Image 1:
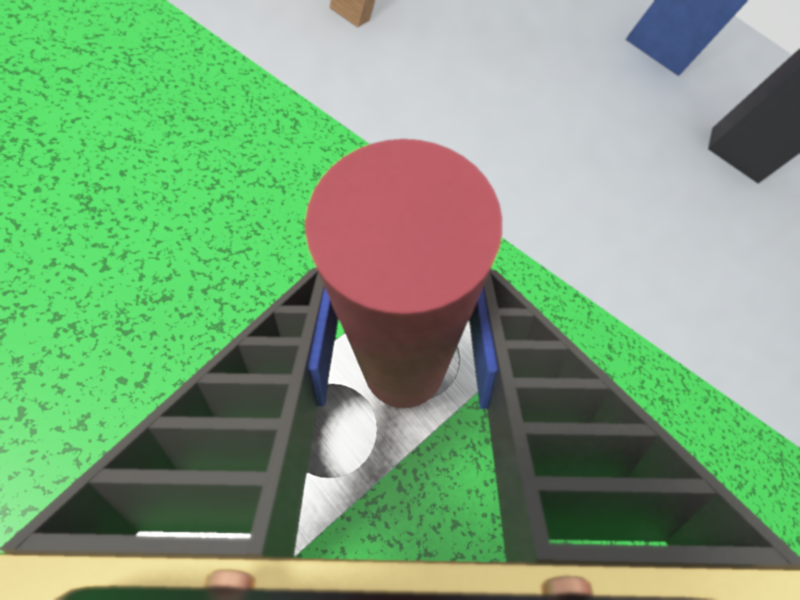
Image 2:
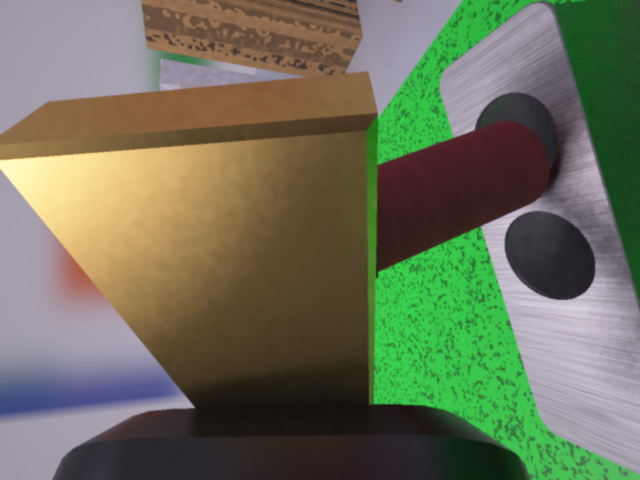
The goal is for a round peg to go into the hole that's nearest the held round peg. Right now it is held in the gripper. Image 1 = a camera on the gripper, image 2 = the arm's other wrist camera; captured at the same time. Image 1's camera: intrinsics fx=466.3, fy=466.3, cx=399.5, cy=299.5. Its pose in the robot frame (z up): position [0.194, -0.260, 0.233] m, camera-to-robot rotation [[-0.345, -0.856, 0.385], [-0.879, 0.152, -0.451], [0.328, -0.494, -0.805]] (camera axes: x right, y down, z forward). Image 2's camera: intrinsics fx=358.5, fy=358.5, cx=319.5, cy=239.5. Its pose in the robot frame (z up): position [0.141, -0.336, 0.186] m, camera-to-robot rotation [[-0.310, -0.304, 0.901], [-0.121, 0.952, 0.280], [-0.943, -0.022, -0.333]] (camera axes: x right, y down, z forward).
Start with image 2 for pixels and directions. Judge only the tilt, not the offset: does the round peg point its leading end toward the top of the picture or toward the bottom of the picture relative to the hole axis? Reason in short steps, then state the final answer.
Leading end at (508, 165)
30 mm back along its center line: (435, 194)
If it were straight, that would be at (439, 188)
The difference has a component of 5.2 px toward the bottom of the picture
At about 3.2 px/mm, that's 5.2 / 3.2 = 1.6 mm
Its back end leans asin(1.6 / 30) = 3° that way, so its leading end points toward the top of the picture
Answer: up

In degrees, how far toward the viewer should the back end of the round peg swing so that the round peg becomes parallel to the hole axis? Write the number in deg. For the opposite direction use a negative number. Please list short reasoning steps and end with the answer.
If it were straight, the round peg would be seen about 41° from end-on
It's seen about 46° from end-on
Its back end leans 46 - 41 = 5° away from the viewer, so its leading end points toward the viewer
Answer: 5

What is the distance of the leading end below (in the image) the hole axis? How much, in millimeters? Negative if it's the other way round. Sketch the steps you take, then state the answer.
Leading end at (508, 165), hole at (510, 142)
Gap along the axis ≈ 3.8 mm
Pushed straight in, it lands at (516, 162)
Its miss has a component of 20.5 px toward the bottom of the picture
Scale that way ≈ 2.95 px/mm
Offset = 20.5 / 2.95 = 6.9 mm
Answer: 6.9
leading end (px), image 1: (403, 366)
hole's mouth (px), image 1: (417, 356)
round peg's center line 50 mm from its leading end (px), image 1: (403, 325)
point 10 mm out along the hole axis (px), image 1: (420, 351)
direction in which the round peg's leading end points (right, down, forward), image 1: [0.01, 0.34, 0.94]
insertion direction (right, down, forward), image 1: [-0.08, 0.32, 0.94]
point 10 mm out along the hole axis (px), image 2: (489, 149)
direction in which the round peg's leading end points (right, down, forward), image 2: [0.90, -0.36, 0.26]
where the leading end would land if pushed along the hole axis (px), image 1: (403, 368)
